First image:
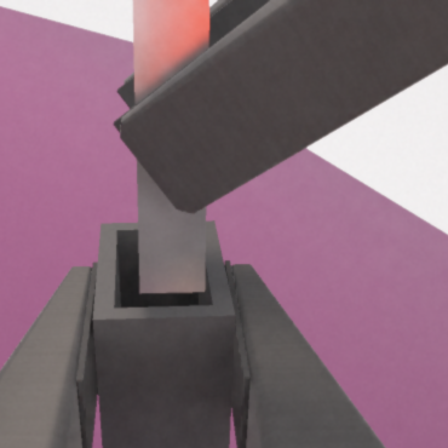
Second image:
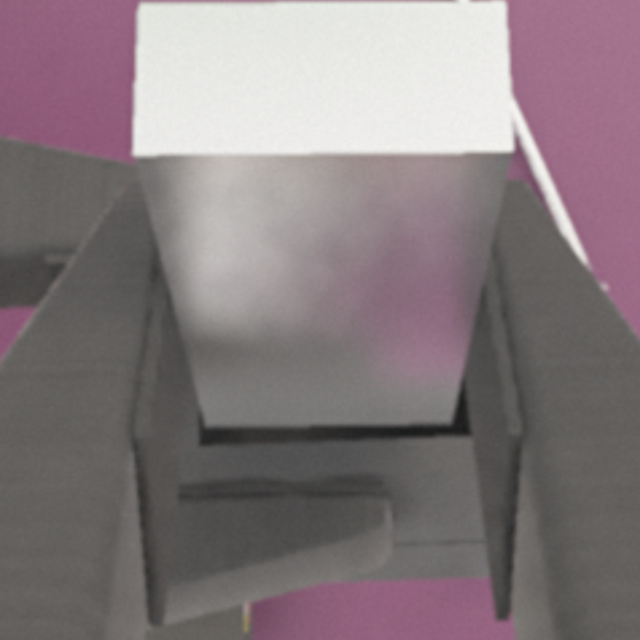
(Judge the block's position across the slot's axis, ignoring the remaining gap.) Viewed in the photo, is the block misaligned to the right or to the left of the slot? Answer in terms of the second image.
Left

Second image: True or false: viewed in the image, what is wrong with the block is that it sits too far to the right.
False

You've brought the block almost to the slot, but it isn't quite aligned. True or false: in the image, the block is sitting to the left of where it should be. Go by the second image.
True

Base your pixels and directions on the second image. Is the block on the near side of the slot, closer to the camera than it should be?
Yes

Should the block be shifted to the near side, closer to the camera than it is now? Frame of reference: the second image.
No

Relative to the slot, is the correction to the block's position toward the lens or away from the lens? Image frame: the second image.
Away from the lens

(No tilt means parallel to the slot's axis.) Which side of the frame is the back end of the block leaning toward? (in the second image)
Right
